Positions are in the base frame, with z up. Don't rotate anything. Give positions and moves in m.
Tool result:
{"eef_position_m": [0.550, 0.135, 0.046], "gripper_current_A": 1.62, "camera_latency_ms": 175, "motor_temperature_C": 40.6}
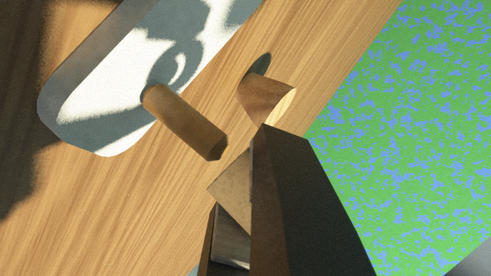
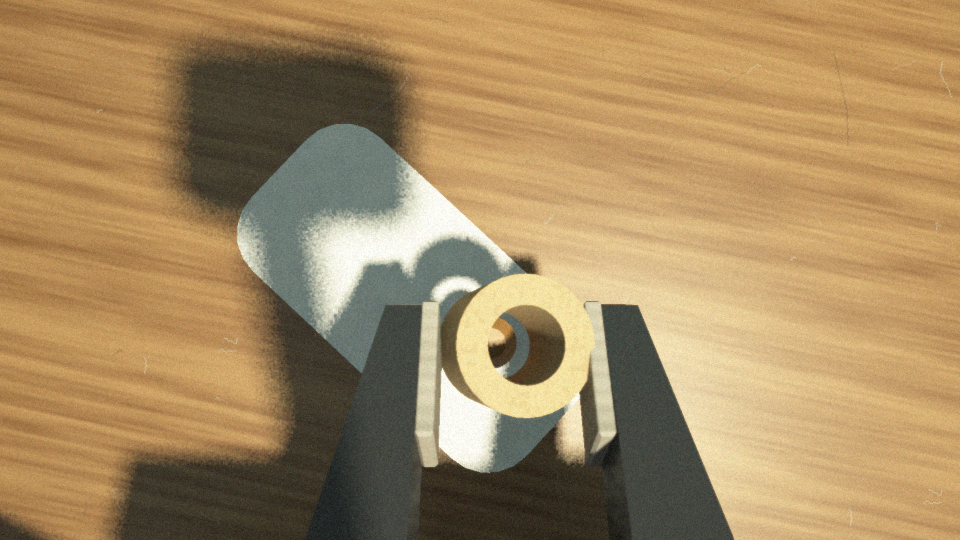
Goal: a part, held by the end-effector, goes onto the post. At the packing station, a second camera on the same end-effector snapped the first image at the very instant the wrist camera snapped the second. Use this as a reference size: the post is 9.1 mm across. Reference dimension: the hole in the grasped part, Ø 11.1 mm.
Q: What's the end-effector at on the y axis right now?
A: 0.135 m
